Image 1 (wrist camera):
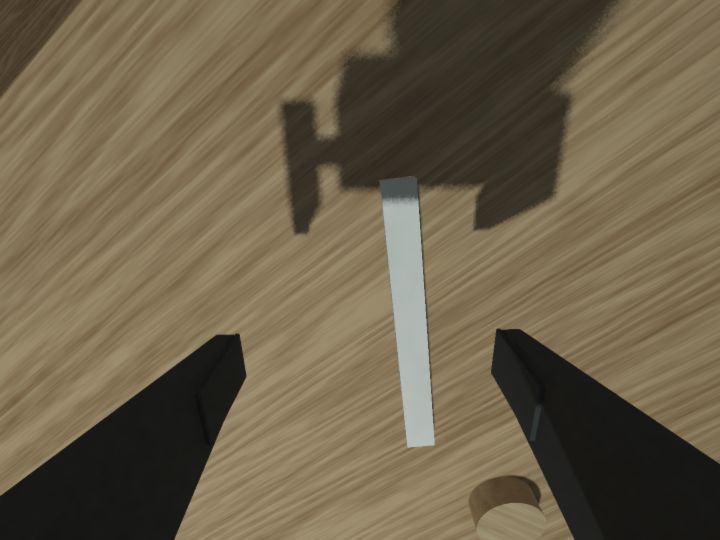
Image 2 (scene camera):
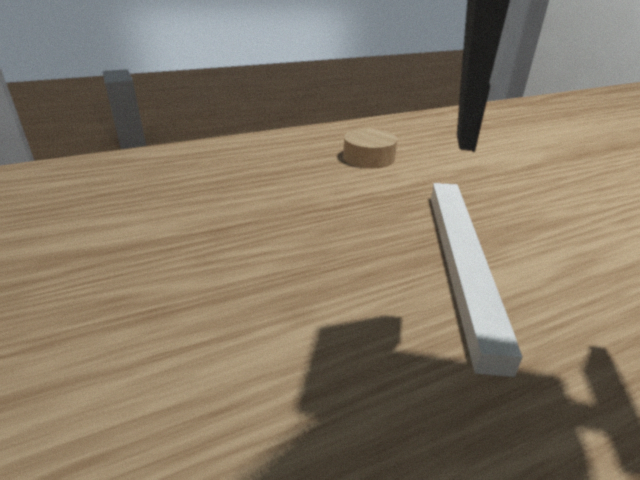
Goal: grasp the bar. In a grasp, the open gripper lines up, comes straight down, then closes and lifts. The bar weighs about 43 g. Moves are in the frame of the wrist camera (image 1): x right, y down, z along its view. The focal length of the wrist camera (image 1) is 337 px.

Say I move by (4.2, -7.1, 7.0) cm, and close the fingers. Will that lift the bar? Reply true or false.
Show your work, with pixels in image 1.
Open fingertips: (363, 195) and (519, 191)
Their height above the table: 0.5 cm
Way in: clear.
The fingers overlap it by 0.9 cm from their tips.
Width at the pads: 1.8 cm
Once gripped, the pads press on it head-on.
Weight: about 43 g
Center of mass: (409, 327), 8.3 cm horizontally from the middle of where it's gripped
The pads can hold that.
Answer: true
